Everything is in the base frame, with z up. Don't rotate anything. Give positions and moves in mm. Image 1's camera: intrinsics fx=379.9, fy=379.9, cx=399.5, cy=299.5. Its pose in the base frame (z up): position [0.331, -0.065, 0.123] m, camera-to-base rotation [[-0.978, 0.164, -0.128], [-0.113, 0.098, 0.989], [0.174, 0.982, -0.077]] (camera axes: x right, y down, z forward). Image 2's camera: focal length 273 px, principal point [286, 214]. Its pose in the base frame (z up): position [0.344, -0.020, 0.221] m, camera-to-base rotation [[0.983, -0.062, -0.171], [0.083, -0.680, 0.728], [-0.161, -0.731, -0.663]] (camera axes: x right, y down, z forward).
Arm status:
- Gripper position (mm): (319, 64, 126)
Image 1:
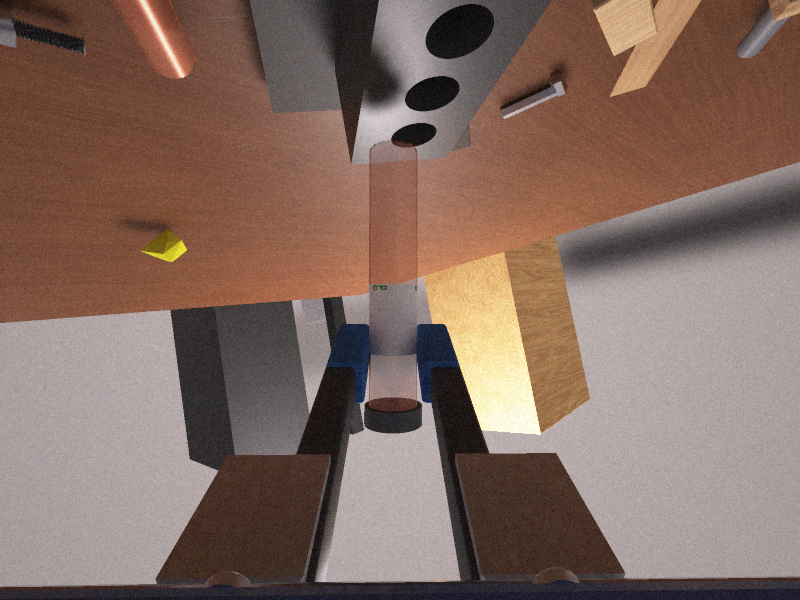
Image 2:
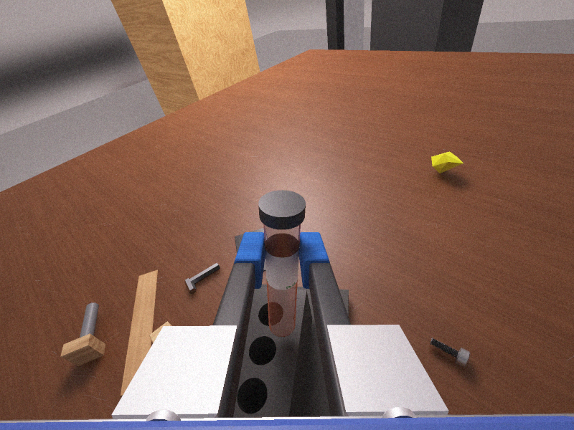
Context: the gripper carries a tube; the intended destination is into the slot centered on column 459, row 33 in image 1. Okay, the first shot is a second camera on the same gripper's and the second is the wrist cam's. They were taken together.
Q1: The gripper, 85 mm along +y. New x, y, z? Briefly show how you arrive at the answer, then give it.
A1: Now at (319, 64, 126)
Move by (0, 85, 0)
x: 319 + 0 = 319
y: 64 + 85 = 149
z: 126 + 0 = 126
=> (319, 149, 126)
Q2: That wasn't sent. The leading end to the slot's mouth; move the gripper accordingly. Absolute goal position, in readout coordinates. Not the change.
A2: (304, 30, 115)
